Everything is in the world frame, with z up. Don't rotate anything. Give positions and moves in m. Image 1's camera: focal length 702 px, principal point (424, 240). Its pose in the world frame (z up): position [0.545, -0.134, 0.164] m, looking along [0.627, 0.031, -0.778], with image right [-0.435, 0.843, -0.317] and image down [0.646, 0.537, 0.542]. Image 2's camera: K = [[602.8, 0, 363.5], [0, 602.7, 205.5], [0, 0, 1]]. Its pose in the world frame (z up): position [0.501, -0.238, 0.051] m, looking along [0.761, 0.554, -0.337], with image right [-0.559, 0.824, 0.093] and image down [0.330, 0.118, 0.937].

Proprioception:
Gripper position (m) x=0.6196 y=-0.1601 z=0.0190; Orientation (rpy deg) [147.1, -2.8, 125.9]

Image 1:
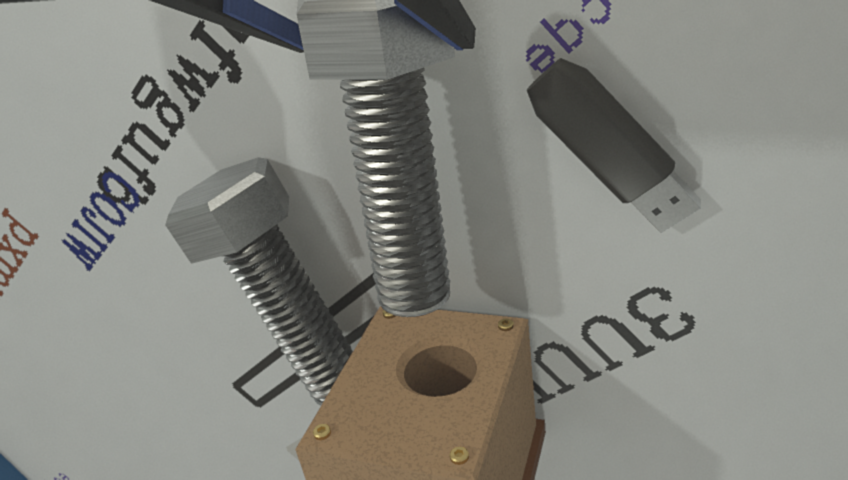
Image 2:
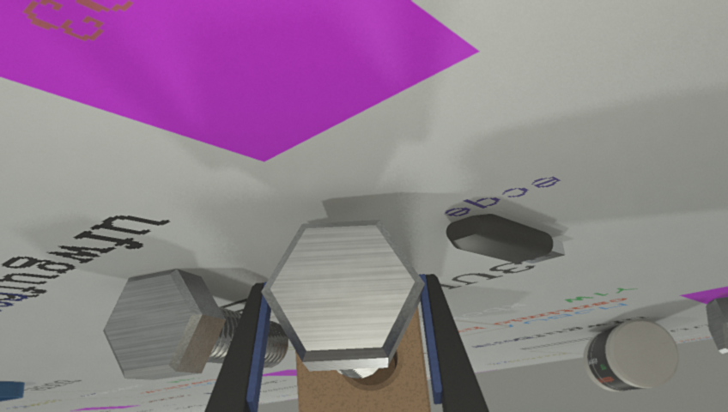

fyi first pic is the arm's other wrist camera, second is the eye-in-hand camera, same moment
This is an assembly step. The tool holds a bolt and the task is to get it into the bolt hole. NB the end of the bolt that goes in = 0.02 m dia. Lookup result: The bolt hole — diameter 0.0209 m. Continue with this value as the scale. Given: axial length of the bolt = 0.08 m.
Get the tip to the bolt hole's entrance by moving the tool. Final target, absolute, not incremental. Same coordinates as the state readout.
x=0.6360 y=-0.1434 z=0.0195
